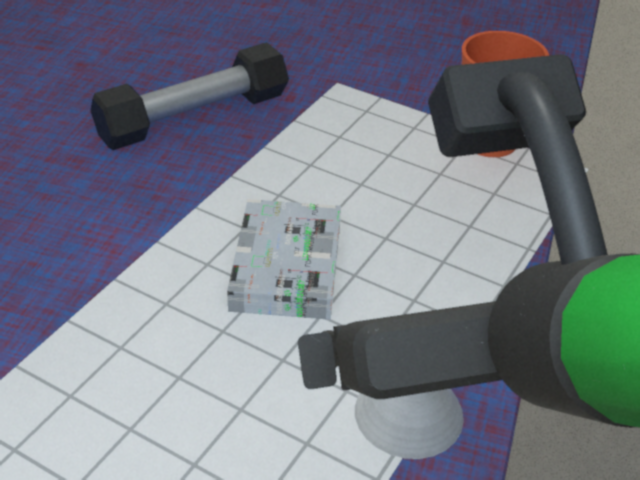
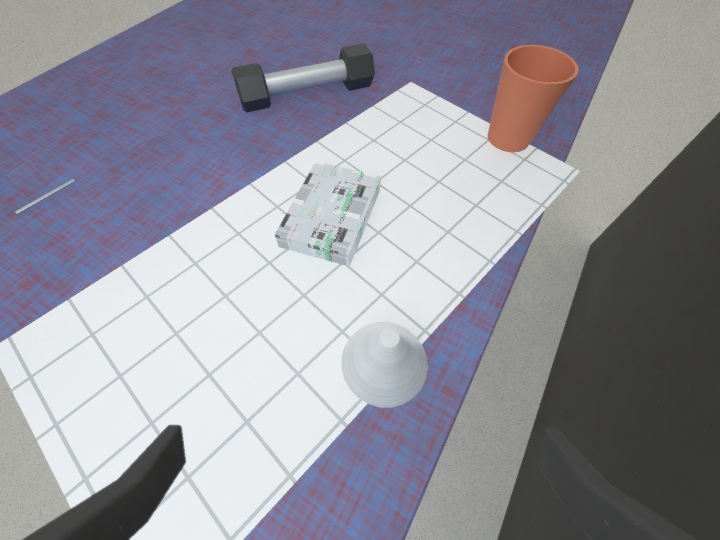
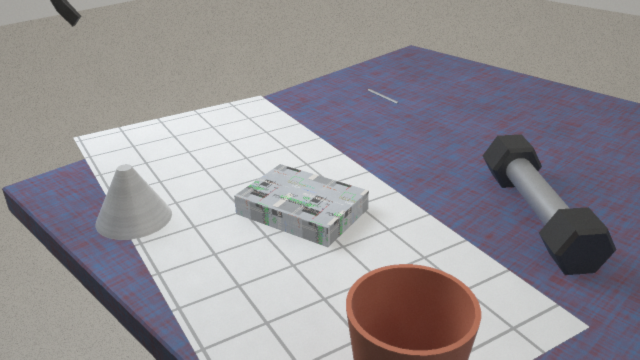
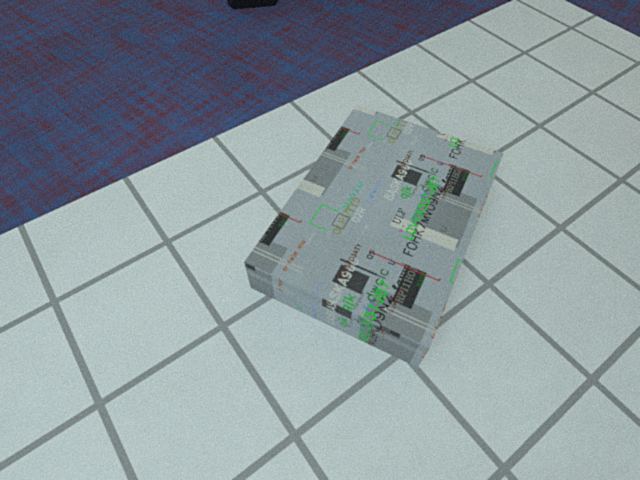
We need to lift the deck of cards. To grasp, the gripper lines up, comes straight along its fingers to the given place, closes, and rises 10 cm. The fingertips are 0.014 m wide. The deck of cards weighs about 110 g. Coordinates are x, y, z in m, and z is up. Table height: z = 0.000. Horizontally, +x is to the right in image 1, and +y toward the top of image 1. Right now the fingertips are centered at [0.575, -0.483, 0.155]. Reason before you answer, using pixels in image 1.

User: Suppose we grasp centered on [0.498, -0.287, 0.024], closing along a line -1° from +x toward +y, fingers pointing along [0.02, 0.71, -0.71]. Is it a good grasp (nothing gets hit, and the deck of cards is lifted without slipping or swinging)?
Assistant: Open fingertips: [211, 247] and [362, 252]
Their height above the table: 0.024 m
Way in: clear.
The fingers overlap it by 0.001 m from their tips.
They meet a corner or a slope.
That's too steep for friction to hold.
Answer: No
